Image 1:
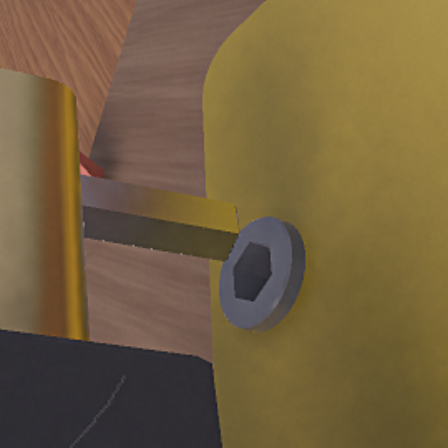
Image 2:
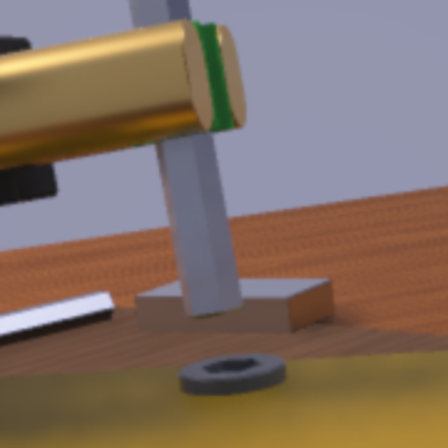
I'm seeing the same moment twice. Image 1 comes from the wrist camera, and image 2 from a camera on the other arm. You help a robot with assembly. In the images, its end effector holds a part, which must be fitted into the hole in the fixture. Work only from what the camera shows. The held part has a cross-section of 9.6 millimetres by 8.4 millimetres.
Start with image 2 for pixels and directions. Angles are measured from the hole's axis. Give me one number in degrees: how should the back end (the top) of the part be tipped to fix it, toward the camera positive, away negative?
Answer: +6°

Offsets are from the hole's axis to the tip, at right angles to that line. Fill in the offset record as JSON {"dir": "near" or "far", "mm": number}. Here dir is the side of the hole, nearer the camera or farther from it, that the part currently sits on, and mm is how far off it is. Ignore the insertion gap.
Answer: {"dir": "near", "mm": 6.9}

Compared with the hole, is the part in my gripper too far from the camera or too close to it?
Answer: It's too close to the camera.

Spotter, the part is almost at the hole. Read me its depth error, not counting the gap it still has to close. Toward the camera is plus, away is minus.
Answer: +6.9 mm

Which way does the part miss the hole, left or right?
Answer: left

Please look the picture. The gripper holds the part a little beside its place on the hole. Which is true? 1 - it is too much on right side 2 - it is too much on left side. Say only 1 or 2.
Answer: 2

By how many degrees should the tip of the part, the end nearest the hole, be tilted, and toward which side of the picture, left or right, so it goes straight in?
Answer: 4° to the left
